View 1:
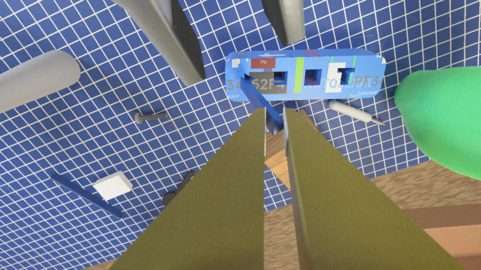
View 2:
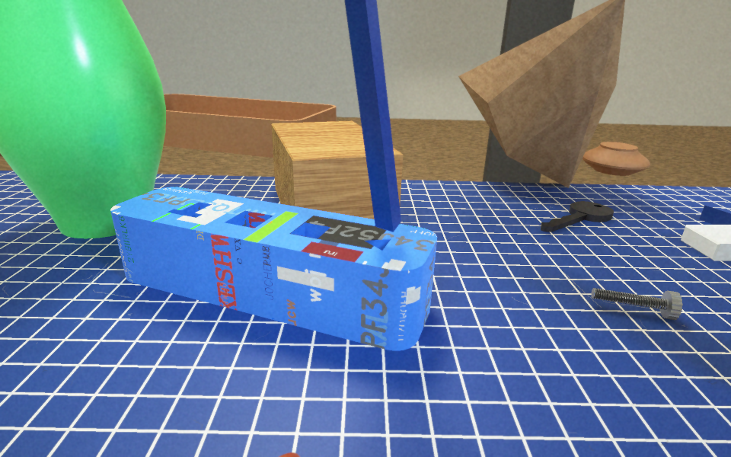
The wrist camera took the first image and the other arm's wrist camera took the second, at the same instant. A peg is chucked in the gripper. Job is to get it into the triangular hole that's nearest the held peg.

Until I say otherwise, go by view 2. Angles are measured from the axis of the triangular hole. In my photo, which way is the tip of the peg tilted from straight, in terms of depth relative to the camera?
Toward the camera
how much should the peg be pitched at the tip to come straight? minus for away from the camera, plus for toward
-2°
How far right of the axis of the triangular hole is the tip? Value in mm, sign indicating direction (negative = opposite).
3
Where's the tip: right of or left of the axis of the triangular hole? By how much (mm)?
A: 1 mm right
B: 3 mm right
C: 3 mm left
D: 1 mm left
B
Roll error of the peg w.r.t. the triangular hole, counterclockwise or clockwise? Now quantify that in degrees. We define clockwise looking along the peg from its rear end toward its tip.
0 degrees
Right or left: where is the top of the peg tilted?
left
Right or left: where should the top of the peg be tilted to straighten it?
right
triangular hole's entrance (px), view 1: (247, 79)
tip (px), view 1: (243, 81)
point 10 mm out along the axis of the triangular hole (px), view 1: (248, 83)
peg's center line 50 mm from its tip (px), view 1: (262, 106)
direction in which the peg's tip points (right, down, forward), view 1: [-0.19, -0.44, 0.88]
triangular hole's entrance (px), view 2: (378, 242)
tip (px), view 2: (390, 227)
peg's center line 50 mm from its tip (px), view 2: (368, 52)
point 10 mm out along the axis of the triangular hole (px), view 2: (380, 213)
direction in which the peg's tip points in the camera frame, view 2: [0.13, 0.92, 0.36]
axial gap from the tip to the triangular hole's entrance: 6 mm
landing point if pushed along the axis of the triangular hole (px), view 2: (389, 244)
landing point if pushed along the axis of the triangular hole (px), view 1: (243, 79)
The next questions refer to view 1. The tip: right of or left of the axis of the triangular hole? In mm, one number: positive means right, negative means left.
-3
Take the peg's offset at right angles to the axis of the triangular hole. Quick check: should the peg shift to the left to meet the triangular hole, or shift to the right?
It should shift to the right.
